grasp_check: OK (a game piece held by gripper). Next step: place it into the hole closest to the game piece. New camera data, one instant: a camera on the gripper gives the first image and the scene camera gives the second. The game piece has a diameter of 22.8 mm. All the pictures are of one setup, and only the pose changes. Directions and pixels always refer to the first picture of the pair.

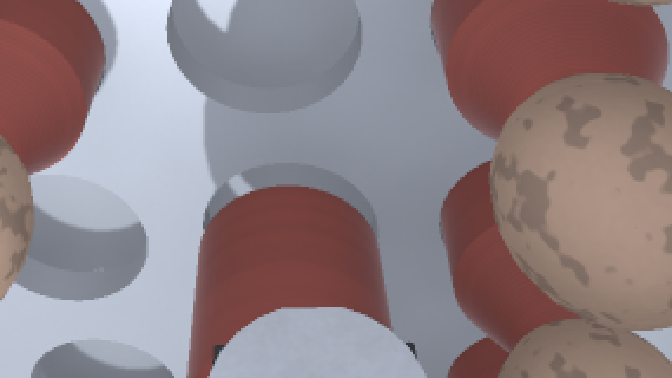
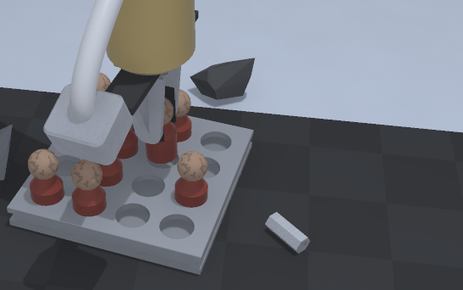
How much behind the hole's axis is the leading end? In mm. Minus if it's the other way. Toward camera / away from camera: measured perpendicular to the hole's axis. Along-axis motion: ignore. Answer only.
-2.1

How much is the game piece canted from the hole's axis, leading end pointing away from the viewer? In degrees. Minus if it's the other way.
4

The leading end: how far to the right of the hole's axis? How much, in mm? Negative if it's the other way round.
-0.1
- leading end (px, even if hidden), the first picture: (288, 256)
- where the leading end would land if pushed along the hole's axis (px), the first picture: (289, 219)
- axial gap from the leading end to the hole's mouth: 6.0 mm

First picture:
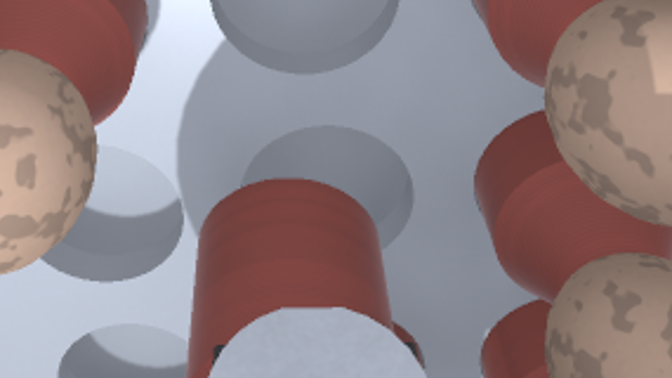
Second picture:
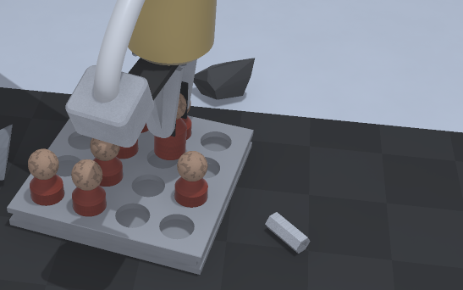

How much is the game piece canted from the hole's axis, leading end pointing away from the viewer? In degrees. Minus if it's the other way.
-3

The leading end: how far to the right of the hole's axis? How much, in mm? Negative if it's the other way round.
-5.3
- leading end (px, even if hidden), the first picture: (288, 246)
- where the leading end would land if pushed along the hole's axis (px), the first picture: (286, 198)
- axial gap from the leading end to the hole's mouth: 8.5 mm
